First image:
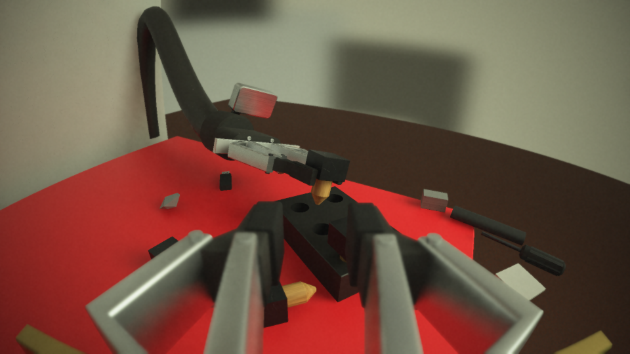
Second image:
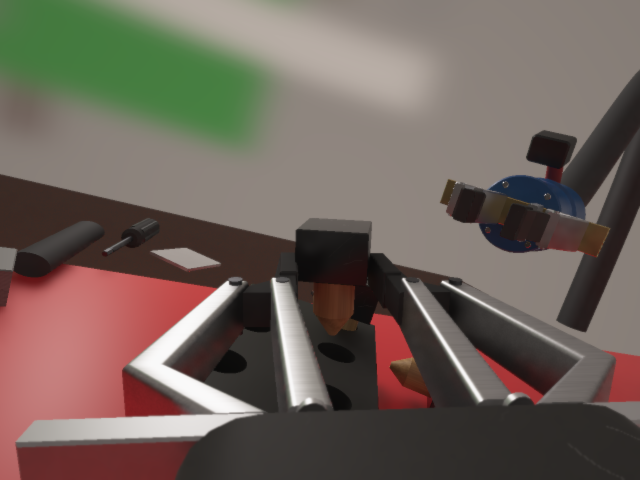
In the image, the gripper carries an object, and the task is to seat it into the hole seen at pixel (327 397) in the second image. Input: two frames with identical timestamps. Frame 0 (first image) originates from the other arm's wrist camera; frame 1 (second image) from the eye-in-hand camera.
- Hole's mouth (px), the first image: x=299, y=207
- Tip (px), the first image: x=317, y=204
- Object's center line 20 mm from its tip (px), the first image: x=322, y=184
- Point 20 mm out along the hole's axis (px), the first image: x=300, y=190
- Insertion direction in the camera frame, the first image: [-0.04, 0.90, 0.43]
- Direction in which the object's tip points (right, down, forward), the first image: [-0.22, 0.95, 0.22]
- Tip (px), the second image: x=332, y=333
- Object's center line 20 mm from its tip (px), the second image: x=334, y=290
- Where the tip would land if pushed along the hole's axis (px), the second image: x=321, y=365
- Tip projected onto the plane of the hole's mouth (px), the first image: x=316, y=217
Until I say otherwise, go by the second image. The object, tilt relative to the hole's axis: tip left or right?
Right
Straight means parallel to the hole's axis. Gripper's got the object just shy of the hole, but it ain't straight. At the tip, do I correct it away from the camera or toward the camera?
Toward
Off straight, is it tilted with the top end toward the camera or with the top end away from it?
Top toward
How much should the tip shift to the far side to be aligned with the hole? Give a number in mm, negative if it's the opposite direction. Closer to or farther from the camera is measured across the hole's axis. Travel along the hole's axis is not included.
-24.3
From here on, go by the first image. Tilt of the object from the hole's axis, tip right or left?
Left
